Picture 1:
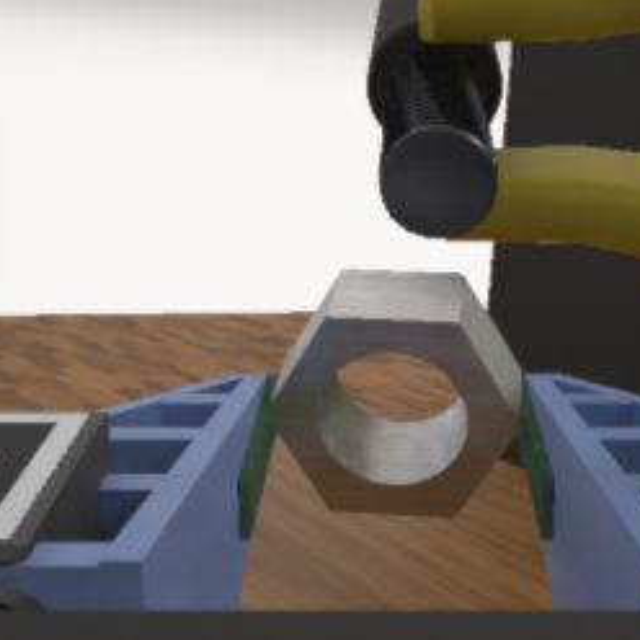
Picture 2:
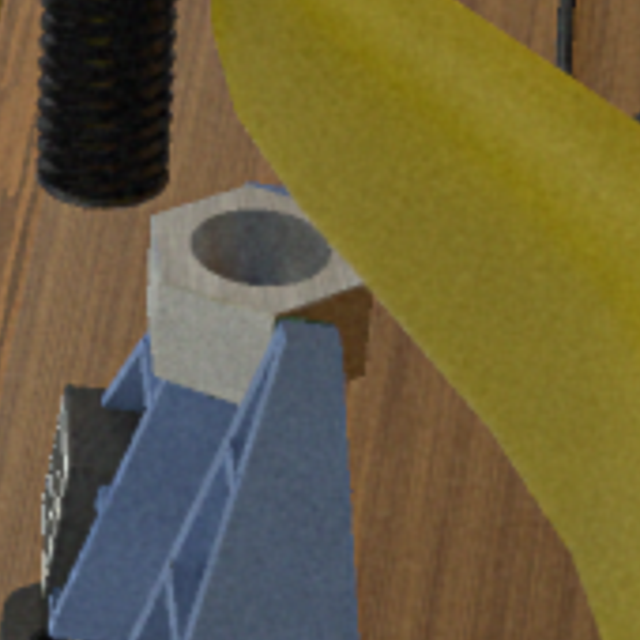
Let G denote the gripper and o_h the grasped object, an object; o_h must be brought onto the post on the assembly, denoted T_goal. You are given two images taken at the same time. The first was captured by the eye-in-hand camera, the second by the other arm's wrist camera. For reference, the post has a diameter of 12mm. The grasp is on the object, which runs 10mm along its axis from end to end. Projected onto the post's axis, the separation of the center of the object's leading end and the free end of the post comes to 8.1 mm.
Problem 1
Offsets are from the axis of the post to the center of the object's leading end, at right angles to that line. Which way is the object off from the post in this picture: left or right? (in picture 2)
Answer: right
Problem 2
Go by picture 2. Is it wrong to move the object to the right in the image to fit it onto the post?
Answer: Yes
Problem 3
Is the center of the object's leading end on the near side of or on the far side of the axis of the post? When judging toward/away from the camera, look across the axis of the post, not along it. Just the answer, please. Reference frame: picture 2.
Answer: Far side
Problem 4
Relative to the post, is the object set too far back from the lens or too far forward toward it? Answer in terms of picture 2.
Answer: Too far back from the lens, 4.8 mm.
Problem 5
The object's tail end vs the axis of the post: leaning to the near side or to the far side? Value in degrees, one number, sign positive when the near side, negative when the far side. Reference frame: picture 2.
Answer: -4
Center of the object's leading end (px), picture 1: x=402, y=363
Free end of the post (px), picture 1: x=438, y=184
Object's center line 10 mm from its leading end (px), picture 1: x=392, y=419
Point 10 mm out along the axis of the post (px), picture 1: x=439, y=223
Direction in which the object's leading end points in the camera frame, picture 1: [0.09, -0.36, 0.93]
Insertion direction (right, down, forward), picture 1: [0.02, -0.35, 0.94]
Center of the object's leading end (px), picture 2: x=260, y=246
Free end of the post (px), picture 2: x=102, y=180
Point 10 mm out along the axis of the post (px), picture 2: x=98, y=281
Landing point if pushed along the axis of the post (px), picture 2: x=266, y=166
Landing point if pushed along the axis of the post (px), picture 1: x=403, y=324
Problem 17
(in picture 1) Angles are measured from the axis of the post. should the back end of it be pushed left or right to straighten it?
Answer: right
